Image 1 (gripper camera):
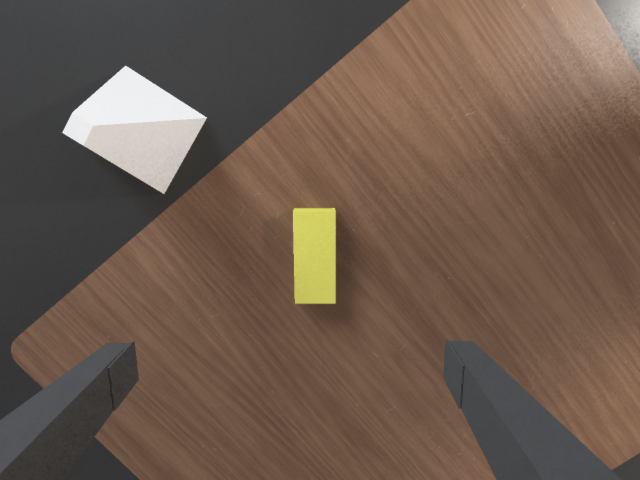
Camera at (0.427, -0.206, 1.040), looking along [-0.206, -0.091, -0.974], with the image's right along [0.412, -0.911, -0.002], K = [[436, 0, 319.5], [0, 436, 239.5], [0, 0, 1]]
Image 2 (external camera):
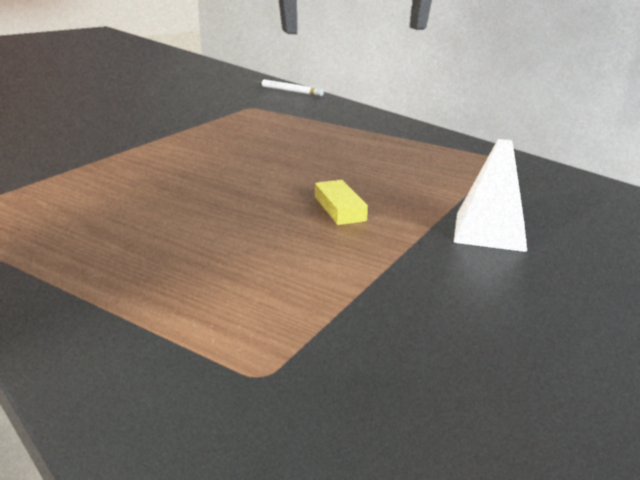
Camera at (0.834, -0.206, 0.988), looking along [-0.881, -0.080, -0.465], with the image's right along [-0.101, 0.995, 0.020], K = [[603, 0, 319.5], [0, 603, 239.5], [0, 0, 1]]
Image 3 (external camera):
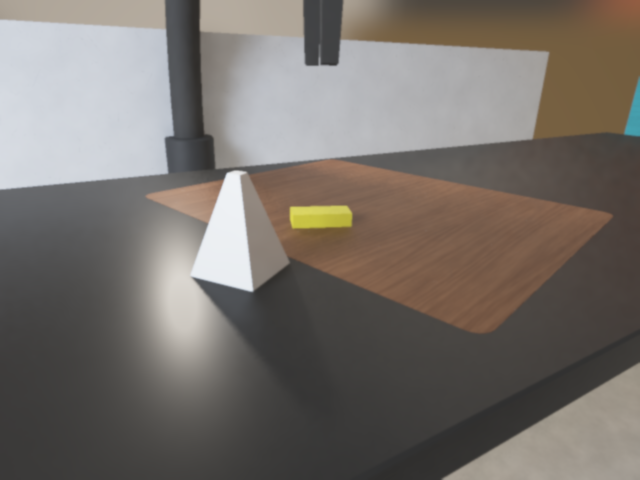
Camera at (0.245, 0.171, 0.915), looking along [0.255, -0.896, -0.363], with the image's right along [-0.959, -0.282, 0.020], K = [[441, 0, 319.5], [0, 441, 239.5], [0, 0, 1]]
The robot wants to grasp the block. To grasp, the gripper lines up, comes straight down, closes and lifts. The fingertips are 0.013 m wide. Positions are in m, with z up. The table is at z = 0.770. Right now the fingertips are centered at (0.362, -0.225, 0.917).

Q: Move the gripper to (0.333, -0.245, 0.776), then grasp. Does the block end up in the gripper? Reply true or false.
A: true

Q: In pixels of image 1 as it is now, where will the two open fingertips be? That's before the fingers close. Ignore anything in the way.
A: (242, 301) and (390, 300)

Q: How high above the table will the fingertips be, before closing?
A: 0.006 m
